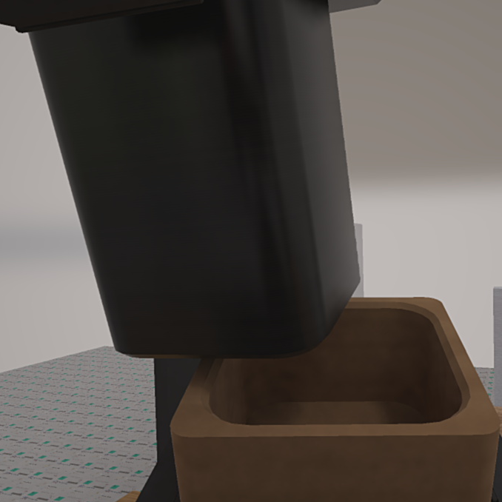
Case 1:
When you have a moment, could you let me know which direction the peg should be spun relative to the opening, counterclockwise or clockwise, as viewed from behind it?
Counterclockwise
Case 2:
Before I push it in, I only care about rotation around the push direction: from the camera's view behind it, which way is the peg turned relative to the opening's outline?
Clockwise
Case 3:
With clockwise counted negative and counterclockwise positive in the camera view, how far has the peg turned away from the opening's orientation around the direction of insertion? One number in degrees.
-14°
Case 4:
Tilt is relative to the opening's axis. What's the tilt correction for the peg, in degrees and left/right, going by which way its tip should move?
7° left
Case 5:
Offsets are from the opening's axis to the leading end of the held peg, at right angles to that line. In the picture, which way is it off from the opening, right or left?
left
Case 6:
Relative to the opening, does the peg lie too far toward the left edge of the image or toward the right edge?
It lies too far toward the left edge.
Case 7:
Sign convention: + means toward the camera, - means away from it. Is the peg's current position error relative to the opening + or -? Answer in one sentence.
The error is -.
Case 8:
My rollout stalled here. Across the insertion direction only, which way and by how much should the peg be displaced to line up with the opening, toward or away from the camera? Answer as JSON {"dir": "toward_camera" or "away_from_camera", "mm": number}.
{"dir": "toward_camera", "mm": 7.1}
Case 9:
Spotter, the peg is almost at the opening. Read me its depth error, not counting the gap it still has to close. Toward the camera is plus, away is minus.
-7.1 mm
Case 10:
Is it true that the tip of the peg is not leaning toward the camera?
No
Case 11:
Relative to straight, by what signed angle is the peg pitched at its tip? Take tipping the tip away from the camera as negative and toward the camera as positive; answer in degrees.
+4°
